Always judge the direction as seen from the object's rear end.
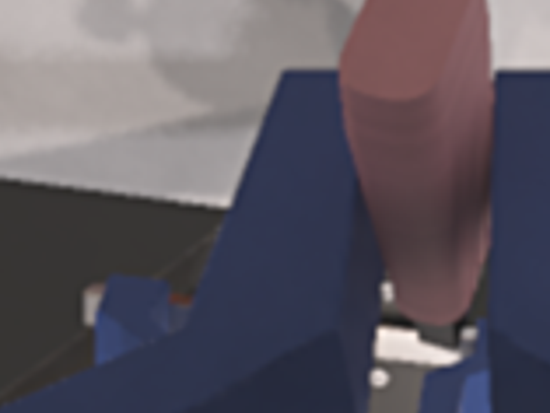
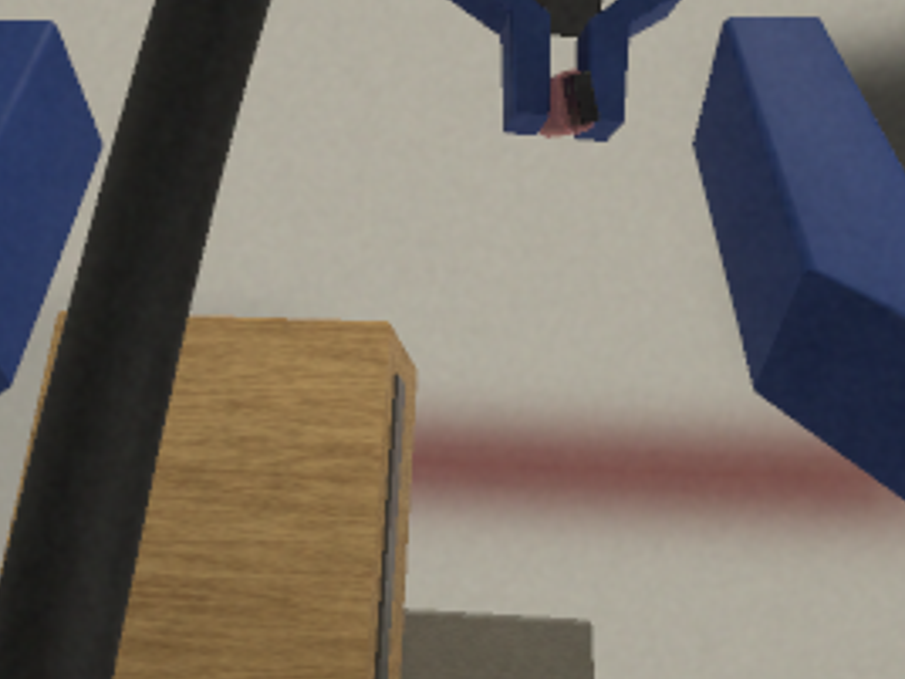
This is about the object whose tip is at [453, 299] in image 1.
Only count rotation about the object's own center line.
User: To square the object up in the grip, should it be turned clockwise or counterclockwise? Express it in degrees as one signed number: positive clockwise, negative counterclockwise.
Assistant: -15.6
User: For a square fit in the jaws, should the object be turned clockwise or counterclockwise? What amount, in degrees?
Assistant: 15.6° counterclockwise
